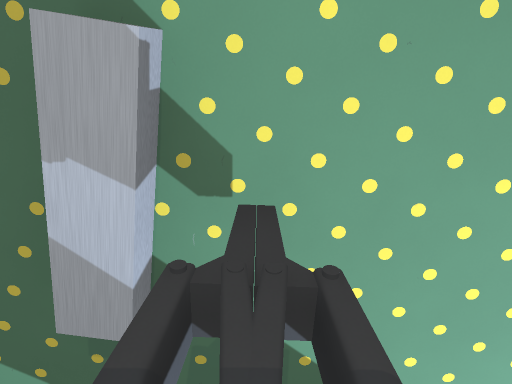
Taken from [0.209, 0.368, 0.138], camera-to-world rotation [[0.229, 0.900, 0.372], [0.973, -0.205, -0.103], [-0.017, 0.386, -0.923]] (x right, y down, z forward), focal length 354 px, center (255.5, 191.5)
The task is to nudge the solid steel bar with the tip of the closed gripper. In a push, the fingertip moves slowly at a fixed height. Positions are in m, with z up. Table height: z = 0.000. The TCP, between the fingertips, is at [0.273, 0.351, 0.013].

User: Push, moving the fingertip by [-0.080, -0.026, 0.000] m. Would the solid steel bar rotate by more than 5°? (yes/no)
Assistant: yes
